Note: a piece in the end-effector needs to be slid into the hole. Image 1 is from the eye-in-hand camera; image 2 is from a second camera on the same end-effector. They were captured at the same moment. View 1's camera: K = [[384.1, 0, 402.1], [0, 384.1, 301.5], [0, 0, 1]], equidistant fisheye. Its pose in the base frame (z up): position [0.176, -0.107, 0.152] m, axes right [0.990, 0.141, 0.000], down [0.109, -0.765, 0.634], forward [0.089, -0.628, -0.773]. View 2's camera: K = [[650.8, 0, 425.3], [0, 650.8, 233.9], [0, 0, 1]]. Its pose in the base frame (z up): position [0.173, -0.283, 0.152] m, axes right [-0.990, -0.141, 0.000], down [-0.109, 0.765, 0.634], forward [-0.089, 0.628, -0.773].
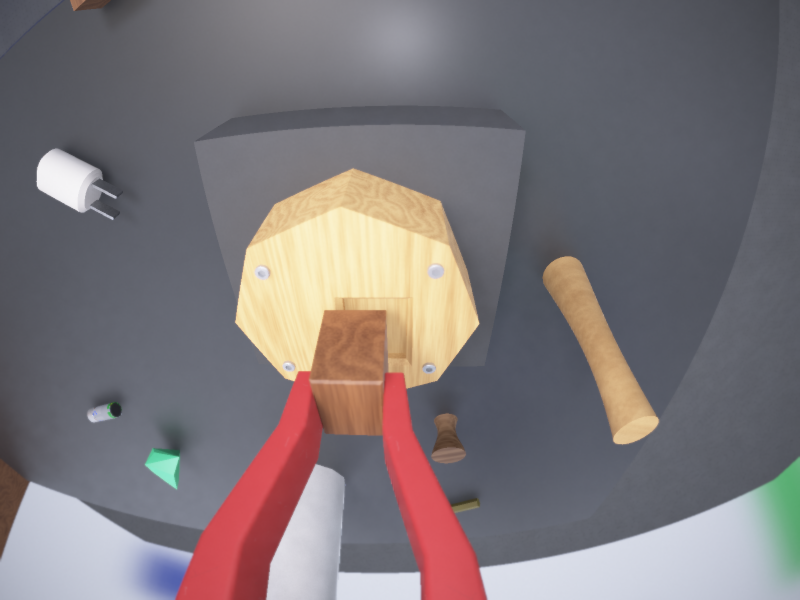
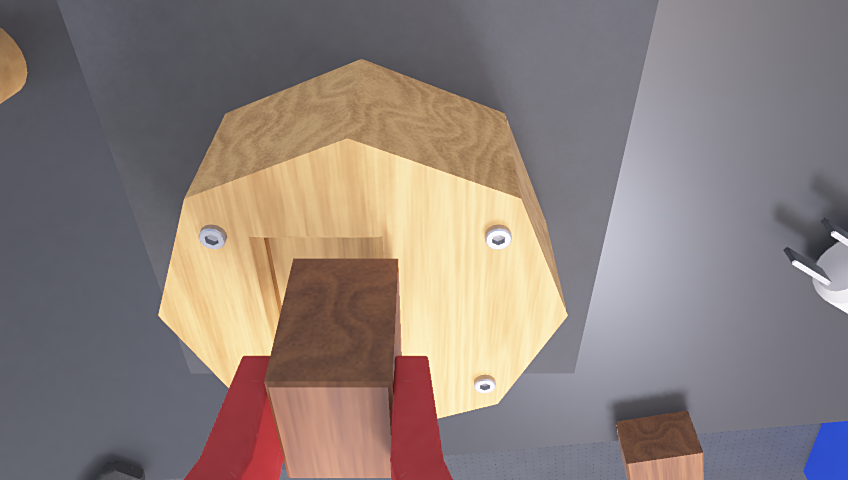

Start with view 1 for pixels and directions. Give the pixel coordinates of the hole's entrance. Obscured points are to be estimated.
(375, 334)
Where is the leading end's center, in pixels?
(358, 339)
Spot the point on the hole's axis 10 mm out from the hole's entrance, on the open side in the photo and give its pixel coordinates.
(374, 357)
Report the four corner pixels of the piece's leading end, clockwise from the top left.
(327, 310), (384, 310), (386, 364), (336, 364)
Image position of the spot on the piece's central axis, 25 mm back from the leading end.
(351, 403)
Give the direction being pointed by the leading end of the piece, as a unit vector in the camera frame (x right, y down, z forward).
[0.00, -0.63, 0.77]
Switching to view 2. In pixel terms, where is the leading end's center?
(351, 307)
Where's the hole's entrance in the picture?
(324, 298)
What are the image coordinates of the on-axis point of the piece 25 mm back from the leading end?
(337, 420)
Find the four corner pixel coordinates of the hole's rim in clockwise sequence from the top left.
(261, 244), (371, 244), (378, 344), (282, 344)
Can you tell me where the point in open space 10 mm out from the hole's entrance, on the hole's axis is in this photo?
(317, 337)
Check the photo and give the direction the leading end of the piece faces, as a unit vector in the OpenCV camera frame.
[0.00, -0.63, 0.77]
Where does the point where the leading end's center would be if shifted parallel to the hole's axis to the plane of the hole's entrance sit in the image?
(352, 298)
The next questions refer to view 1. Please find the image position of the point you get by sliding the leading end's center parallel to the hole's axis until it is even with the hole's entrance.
(359, 334)
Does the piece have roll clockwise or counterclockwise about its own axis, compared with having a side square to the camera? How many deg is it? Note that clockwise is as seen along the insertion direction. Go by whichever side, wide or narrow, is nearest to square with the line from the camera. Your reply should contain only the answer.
counterclockwise, 9 degrees
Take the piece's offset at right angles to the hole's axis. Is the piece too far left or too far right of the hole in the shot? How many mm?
Left, 5.4 mm
